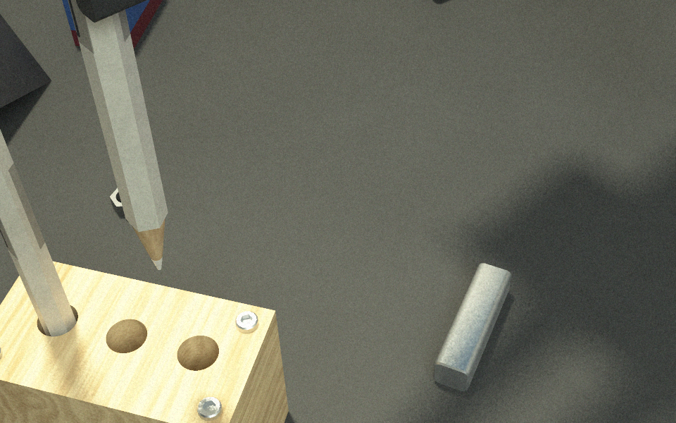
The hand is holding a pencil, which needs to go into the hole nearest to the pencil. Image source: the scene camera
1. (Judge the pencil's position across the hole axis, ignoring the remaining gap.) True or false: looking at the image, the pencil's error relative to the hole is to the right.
False
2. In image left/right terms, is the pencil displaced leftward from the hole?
Yes
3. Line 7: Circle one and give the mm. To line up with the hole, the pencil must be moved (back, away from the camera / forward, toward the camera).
Back, away from the camera, 2 mm
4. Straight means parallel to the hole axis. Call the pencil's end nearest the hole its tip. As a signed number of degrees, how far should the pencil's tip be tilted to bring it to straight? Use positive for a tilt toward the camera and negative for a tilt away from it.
+2°
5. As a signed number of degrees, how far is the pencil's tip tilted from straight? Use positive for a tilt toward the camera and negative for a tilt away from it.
-2°
